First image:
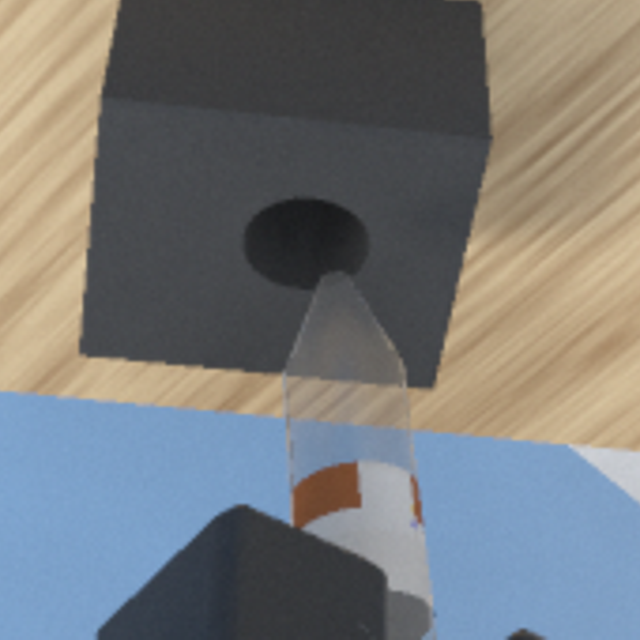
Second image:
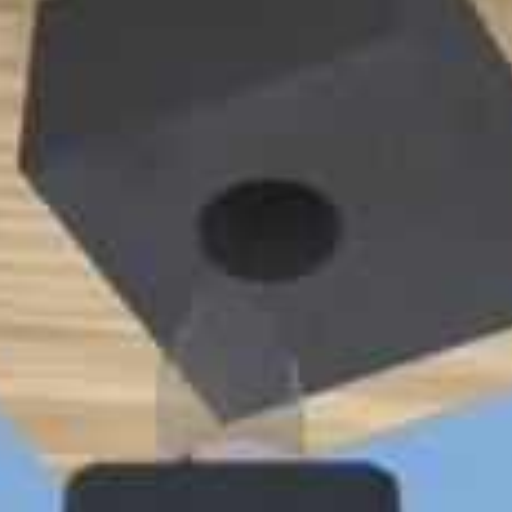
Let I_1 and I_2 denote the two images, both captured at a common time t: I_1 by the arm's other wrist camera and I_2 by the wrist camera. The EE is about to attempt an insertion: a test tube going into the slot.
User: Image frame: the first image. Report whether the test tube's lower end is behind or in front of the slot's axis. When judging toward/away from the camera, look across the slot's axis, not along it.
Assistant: In front

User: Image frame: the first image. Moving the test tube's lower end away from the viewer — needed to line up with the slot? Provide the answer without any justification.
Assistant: Yes

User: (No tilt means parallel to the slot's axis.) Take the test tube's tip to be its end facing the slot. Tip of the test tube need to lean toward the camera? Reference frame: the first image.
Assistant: No
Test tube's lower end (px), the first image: (335, 280)
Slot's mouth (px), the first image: (306, 244)
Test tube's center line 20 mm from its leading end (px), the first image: (356, 515)
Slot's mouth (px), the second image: (269, 231)
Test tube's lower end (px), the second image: (222, 291)
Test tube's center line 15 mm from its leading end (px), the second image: (232, 453)
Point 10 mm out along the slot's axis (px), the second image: (271, 344)
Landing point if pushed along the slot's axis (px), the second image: (222, 224)
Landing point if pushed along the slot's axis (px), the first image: (336, 224)
